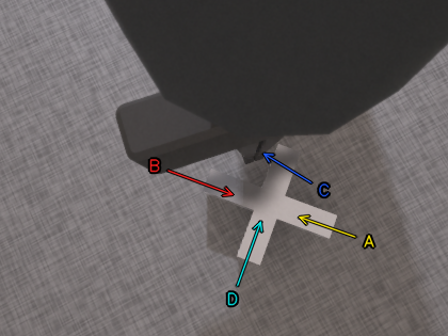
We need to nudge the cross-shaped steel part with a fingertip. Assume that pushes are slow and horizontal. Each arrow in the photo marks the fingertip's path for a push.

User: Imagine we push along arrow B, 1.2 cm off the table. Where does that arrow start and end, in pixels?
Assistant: From (168, 170) to (232, 194)

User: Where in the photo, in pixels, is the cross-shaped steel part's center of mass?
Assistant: (267, 204)

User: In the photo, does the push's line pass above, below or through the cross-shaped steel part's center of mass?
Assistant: Through it

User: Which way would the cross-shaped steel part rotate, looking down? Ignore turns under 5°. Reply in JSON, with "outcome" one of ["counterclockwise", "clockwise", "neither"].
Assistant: {"outcome": "neither"}
